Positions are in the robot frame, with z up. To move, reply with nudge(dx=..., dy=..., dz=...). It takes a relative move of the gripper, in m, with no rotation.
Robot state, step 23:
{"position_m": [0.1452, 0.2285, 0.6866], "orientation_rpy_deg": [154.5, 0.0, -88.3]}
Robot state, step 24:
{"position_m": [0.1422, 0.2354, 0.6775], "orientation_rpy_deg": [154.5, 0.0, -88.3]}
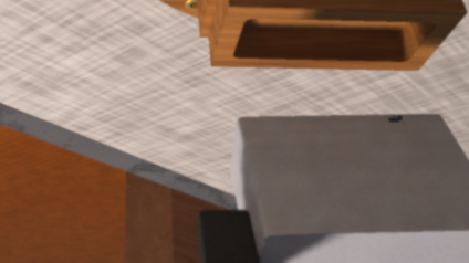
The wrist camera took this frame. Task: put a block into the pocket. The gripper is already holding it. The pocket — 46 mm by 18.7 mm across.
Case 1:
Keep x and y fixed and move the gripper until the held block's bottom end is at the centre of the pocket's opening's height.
nudge(dx=0.0000, dy=0.0000, dz=-0.0256)

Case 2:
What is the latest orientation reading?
[154.5, 0.0, -88.3]
